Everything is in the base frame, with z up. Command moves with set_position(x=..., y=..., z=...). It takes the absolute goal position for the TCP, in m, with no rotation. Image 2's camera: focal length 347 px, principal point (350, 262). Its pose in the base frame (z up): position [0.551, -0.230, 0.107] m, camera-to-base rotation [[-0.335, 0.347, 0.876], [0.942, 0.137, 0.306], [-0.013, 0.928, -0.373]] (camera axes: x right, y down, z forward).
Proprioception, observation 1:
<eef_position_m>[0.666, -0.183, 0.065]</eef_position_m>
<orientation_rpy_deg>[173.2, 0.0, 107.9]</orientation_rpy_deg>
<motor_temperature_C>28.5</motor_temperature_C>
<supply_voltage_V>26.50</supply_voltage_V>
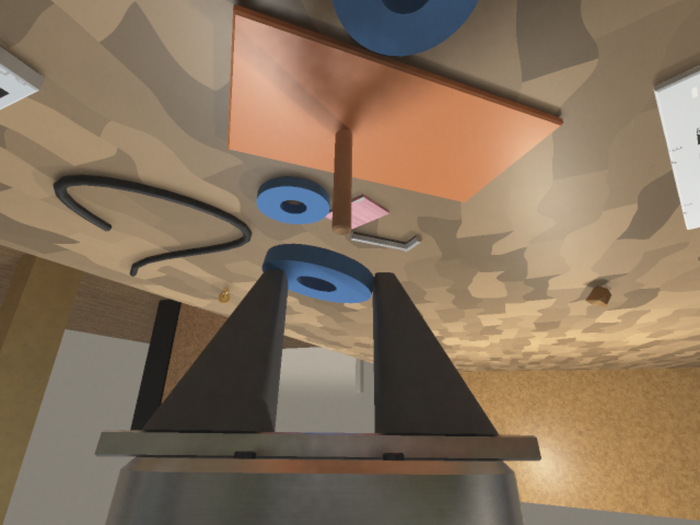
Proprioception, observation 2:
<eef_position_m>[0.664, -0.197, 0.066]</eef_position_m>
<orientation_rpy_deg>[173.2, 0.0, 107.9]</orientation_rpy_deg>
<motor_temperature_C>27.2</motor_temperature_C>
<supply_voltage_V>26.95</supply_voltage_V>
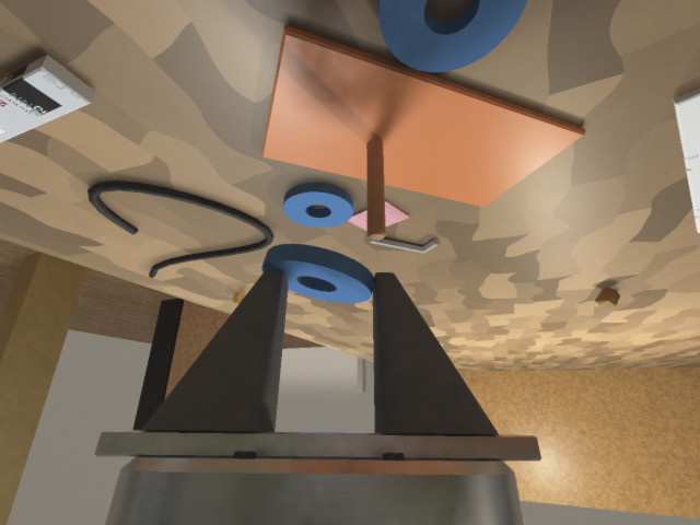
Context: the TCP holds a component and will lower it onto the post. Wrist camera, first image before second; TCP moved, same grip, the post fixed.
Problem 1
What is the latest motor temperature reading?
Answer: 27.2 C
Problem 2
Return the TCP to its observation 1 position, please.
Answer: set_position(x=0.666, y=-0.183, z=0.065)
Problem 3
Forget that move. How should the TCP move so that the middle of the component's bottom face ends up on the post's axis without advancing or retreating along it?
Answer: set_position(x=0.658, y=-0.177, z=0.066)
